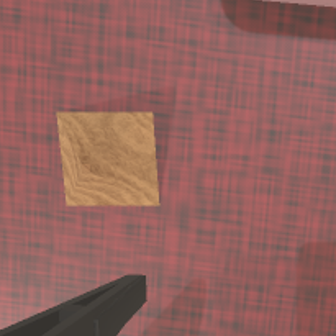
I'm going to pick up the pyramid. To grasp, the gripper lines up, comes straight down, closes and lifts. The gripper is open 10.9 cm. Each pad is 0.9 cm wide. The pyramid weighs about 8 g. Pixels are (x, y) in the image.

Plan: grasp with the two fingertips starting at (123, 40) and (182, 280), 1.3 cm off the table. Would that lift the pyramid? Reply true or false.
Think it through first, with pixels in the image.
Way in: clear.
Between the pads: nothing. They close 1.1 cm short of it.
Answer: false
